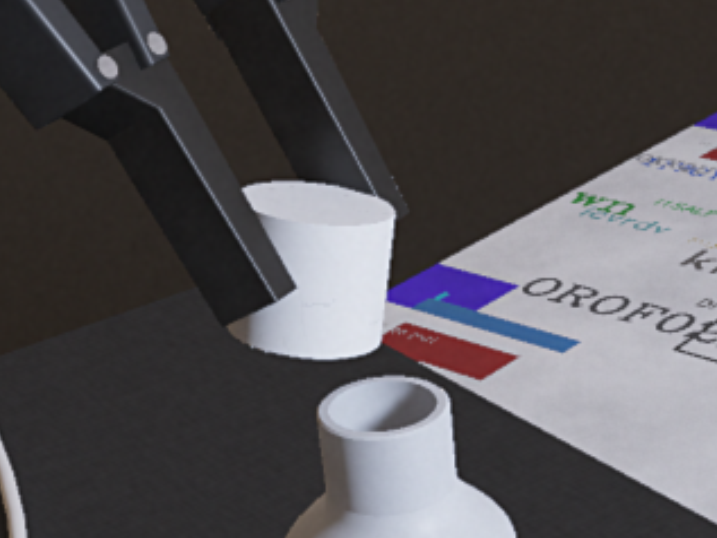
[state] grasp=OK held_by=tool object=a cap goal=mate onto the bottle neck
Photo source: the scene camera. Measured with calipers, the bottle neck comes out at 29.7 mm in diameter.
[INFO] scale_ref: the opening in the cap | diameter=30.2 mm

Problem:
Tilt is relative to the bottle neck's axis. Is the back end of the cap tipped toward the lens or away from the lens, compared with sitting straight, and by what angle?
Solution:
Away from the lens, 6°
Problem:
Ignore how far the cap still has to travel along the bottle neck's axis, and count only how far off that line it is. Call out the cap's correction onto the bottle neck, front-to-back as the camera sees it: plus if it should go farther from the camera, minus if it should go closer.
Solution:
-9 mm
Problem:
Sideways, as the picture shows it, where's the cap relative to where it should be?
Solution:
Too far left
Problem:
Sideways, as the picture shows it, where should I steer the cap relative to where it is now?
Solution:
Further right
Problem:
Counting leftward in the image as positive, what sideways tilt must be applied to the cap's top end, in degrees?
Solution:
12°
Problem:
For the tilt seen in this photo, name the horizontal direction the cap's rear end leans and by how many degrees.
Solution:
Right, 12°
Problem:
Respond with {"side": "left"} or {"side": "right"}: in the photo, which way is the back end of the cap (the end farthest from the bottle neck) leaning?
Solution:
{"side": "right"}
